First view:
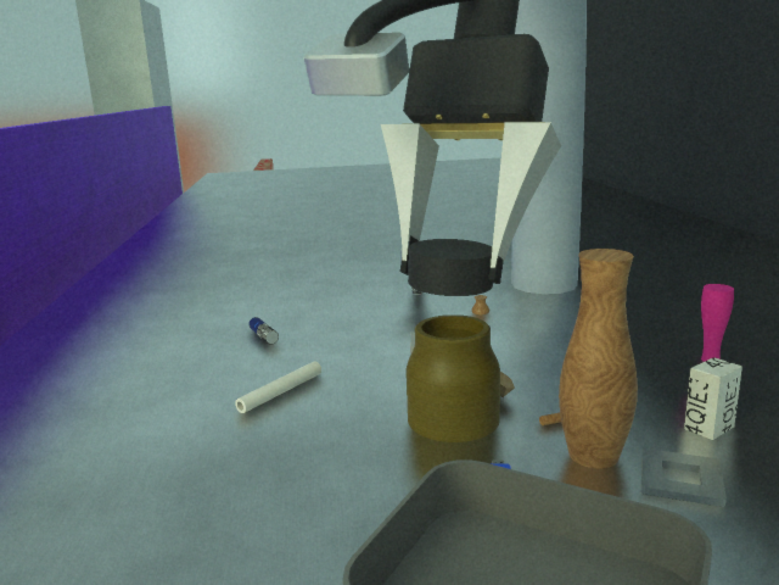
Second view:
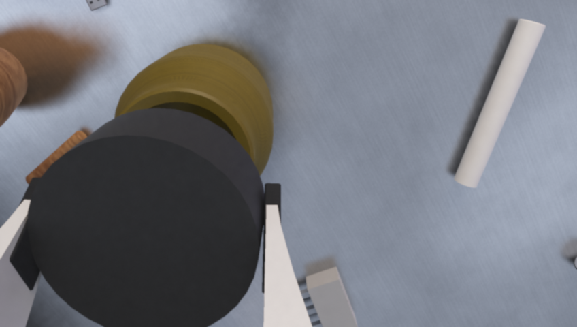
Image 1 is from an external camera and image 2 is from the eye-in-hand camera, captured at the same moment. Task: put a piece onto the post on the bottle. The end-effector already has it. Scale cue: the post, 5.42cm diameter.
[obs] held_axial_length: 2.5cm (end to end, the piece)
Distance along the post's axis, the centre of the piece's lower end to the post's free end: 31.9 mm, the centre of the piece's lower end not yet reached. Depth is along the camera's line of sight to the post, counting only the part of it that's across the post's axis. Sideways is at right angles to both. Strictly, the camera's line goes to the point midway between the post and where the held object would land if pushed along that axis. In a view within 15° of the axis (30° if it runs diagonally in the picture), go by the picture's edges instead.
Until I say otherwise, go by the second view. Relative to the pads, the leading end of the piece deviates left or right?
Right
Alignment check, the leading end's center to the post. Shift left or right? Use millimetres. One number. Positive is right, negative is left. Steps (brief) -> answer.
Leading end at (168, 202), post at (181, 160)
Gap along the axis ≈ 31.9 mm
Pushed straight on, it lands at (186, 165)
Its miss has a component of 6.9 px right
Scale that way ≈ 2.75 px/mm
Offset = 6.9 / 2.75 = 2.5 mm
Final answer: -2.5
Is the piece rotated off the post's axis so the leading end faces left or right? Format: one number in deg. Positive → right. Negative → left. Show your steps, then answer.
Leading end at (168, 202)
20 mm back along its center line: (149, 235)
If it were straight, that would be at (153, 233)
The difference has a component of 3.1 px left
At about 3.79 px/mm, that's 3.1 / 3.79 = 0.8 mm
Its back end leans asin(0.8 / 20) = 2° that way, so its leading end points right
Final answer: 2
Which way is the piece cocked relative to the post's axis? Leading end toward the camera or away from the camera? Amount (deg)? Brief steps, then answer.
If it were straight, the piece would be seen about 28° from end-on
It's seen about 30° from end-on
Its back end leans 30 - 28 = 2° away from the camera, so its leading end points toward the camera
Final answer: Toward, 2 deg
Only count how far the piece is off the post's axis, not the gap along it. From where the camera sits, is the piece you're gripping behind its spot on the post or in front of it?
Behind
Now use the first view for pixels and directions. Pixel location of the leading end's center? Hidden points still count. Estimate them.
(450, 283)
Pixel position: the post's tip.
(452, 326)
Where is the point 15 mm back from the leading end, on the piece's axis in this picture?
(451, 262)
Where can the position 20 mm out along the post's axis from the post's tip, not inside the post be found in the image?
(452, 300)
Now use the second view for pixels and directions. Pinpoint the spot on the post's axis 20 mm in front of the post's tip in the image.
(170, 181)
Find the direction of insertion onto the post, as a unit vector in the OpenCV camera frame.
[-0.03, -0.35, 0.94]
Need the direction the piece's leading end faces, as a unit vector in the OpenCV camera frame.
[0.02, -0.37, 0.93]
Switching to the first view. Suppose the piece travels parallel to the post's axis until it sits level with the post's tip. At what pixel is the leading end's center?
(450, 325)
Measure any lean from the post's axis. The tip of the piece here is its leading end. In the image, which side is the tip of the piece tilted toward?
Left
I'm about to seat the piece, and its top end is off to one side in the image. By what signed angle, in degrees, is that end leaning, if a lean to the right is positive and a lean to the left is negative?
3°
